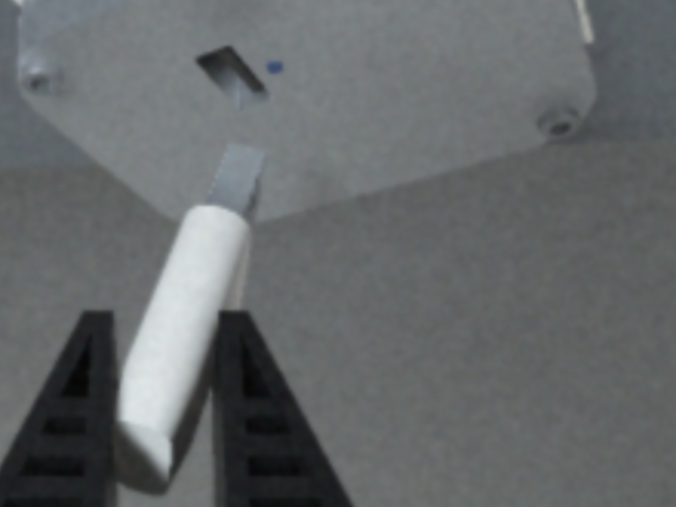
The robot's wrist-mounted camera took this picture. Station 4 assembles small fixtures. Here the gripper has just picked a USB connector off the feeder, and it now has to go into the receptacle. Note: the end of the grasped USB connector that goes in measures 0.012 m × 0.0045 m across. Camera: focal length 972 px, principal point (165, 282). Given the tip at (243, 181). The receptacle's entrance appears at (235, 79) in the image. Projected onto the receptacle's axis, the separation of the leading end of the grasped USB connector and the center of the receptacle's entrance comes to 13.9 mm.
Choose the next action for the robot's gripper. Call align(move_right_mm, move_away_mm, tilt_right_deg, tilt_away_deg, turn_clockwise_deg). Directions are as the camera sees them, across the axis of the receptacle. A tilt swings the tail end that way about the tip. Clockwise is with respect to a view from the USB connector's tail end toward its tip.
align(-0.6, -1.2, 17, 14, -31)

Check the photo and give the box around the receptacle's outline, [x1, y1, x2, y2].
[192, 44, 275, 111]

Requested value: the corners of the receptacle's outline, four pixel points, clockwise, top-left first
(192, 58), (230, 44), (275, 99), (239, 111)

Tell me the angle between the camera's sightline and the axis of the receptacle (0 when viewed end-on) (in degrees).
53°

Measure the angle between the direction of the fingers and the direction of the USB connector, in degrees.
18°

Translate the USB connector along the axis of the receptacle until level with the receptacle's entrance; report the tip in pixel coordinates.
(239, 85)
